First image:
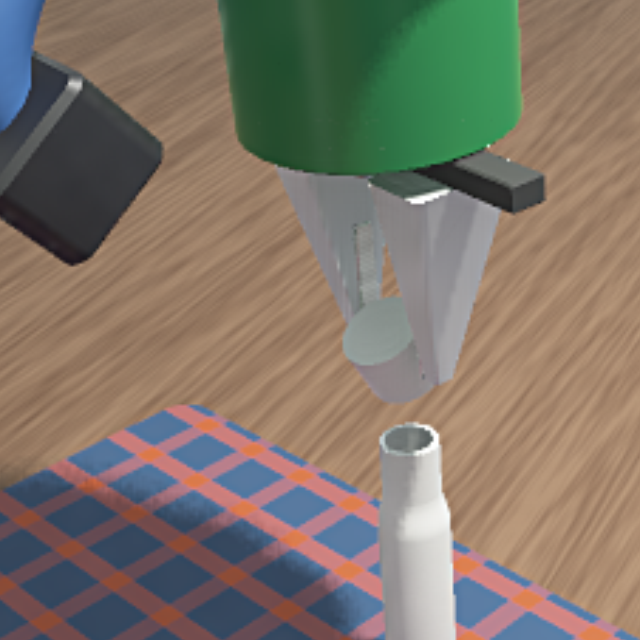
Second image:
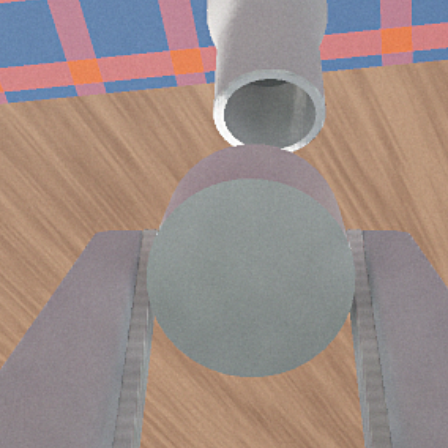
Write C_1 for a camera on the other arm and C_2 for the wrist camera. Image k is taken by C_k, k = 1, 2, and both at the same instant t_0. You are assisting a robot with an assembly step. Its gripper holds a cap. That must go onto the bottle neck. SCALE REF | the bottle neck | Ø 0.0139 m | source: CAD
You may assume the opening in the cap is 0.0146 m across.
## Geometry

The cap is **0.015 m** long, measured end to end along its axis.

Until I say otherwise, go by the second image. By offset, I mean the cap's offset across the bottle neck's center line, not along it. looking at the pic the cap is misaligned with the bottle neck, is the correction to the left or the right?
to the right

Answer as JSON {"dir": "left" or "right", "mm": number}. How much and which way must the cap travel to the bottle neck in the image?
{"dir": "right", "mm": 2.0}

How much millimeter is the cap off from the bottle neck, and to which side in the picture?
2.0 mm to the left

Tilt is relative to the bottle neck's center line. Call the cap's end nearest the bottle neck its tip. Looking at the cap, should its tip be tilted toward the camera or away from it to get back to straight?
toward

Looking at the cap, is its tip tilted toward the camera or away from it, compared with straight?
away

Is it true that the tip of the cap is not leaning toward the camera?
Yes
